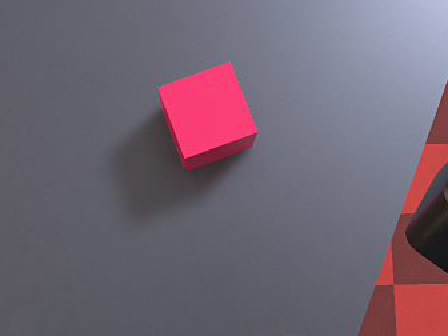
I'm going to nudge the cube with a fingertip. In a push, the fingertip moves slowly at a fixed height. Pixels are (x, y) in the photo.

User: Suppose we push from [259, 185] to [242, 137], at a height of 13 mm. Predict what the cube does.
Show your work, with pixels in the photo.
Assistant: In the photo, it goes mostly up.
The center of mass is at [206, 118].
The push's line passes right of the center of mass.
Pushing up, right of the center of mass, turns it counterclockwise.
Answer: It slides, and turns counterclockwise by about 25° (seen from above).
